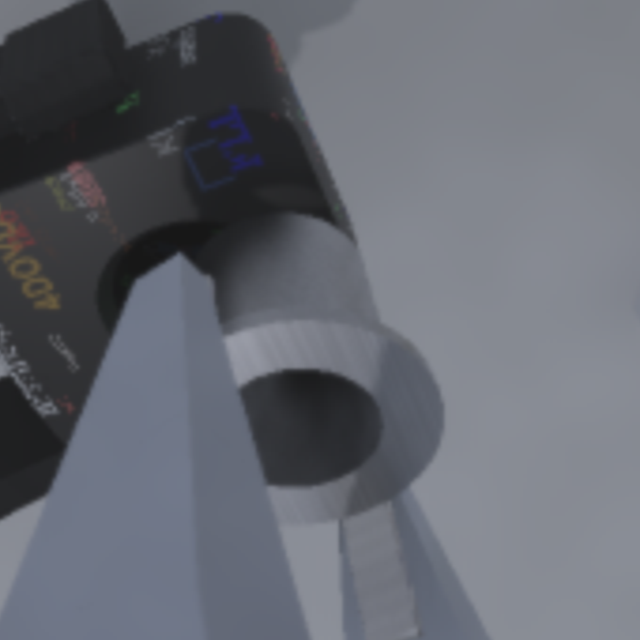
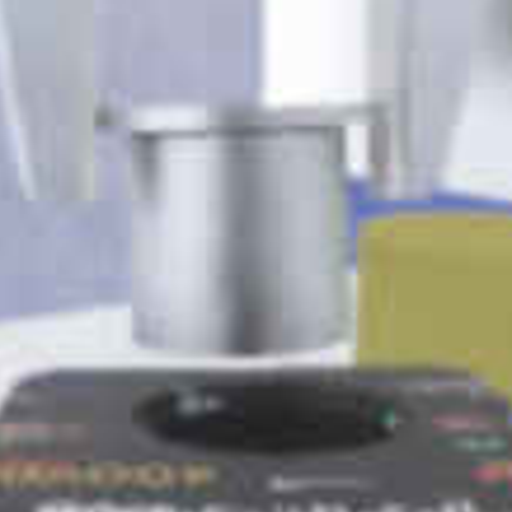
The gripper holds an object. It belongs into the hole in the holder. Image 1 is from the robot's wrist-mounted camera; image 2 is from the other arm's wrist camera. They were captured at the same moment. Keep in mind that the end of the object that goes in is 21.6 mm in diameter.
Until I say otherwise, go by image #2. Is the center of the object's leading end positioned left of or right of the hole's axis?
Left
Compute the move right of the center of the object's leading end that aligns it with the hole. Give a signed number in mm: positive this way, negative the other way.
3.1
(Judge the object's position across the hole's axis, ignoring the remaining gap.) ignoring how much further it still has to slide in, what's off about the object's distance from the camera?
it's too far
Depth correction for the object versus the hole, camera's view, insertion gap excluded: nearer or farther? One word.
nearer
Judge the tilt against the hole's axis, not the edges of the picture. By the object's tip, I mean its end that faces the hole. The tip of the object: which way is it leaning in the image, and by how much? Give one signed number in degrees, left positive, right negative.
-2°
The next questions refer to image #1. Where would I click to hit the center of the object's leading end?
(276, 285)
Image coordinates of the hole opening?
(195, 299)
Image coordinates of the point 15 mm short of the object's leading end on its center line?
(289, 375)
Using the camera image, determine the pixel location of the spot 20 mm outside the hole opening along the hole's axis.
(203, 420)
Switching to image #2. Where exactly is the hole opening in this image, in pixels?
(274, 414)
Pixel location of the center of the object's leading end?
(241, 334)
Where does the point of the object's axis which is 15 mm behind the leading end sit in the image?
(237, 183)
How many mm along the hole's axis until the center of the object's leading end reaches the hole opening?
5.2 mm
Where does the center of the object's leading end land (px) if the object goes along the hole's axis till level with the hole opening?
(241, 385)
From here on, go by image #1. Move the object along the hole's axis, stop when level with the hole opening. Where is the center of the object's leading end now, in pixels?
(272, 258)
